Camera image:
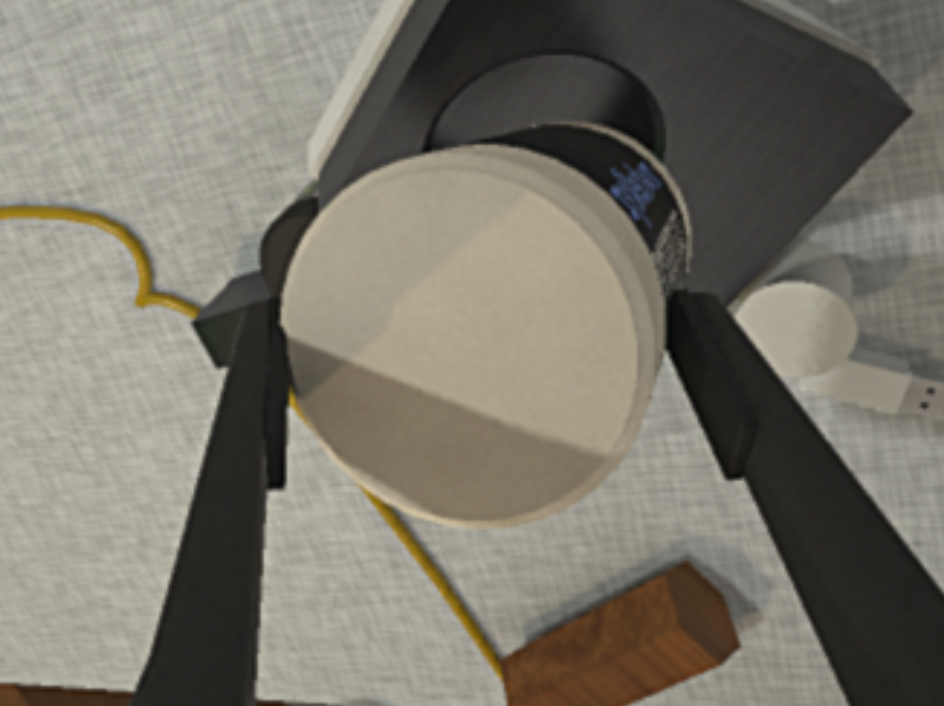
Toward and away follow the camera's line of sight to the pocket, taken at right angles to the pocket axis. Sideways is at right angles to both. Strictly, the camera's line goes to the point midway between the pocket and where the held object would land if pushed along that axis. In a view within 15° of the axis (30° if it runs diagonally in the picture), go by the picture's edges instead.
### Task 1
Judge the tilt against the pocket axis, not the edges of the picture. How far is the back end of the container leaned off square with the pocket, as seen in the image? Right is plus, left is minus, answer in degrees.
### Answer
-11°
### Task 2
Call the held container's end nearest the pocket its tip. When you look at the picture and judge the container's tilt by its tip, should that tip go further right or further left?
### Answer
The tip should go further left.
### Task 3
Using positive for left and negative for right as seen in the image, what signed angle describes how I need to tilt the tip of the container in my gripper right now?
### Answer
11°
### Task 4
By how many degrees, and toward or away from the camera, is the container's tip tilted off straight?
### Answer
35 degrees, away from the camera.
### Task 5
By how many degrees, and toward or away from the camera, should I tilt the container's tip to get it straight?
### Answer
35 degrees, toward the camera.
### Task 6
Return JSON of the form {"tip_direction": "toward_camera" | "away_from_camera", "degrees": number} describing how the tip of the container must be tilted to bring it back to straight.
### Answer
{"tip_direction": "toward_camera", "degrees": 35}
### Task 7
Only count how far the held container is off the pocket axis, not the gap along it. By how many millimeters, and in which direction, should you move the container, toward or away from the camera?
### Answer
4 mm toward the camera
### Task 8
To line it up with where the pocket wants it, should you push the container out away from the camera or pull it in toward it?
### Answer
Pull in
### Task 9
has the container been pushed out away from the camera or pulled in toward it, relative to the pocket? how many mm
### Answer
pushed out away from the camera, 4 mm
